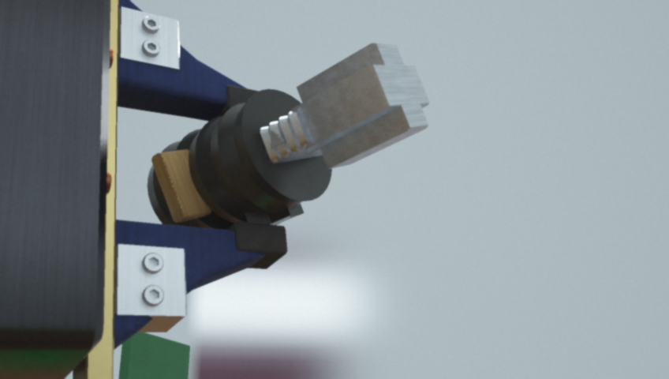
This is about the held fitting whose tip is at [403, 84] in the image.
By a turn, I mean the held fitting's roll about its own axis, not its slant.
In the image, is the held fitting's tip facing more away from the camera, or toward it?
Toward

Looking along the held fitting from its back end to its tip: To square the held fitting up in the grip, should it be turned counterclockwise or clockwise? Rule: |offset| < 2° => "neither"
Counterclockwise

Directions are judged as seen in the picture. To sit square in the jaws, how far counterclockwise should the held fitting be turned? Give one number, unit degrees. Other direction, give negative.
-24

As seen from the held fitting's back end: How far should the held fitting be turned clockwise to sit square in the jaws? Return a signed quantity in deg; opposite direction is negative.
-24

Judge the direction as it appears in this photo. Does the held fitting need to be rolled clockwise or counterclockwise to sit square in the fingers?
Clockwise
